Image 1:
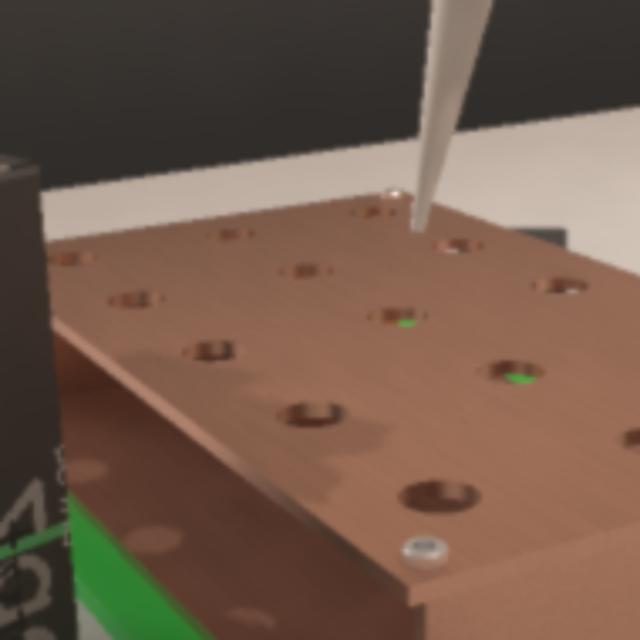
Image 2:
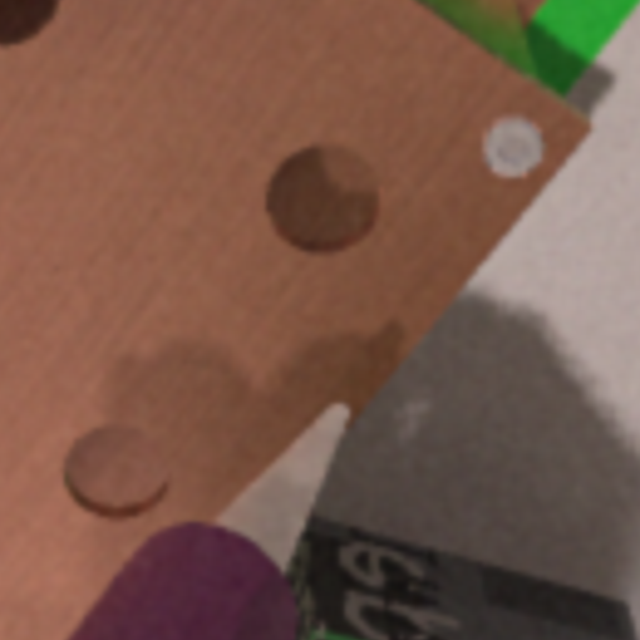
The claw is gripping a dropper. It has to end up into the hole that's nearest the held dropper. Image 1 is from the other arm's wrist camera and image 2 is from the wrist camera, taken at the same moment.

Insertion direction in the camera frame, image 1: [0.02, 0.95, 0.31]
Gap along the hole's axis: 35.9 mm
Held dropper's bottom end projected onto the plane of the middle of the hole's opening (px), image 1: [420, 492]
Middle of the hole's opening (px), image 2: [324, 200]
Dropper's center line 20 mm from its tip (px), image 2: [271, 513]
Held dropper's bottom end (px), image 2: [340, 412]
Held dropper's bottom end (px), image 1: [417, 231]
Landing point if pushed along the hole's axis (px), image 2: [320, 228]
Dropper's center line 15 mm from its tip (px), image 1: [440, 114]
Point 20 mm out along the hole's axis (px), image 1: [438, 353]

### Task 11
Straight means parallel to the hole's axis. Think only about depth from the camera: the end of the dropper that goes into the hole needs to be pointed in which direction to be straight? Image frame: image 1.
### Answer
Away from the camera

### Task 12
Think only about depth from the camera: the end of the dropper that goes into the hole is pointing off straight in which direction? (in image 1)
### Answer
Toward the camera

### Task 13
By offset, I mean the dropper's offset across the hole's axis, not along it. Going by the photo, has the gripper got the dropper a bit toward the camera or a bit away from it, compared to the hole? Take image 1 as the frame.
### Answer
A bit away from the camera, 1.4 mm.

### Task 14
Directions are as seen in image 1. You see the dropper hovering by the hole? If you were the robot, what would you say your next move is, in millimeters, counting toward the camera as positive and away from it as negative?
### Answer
+1.4 mm
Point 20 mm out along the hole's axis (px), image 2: [334, 295]
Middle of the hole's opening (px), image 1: [439, 496]

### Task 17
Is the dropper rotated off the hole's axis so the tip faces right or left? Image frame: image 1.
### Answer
Left

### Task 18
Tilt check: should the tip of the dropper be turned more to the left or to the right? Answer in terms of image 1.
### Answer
right
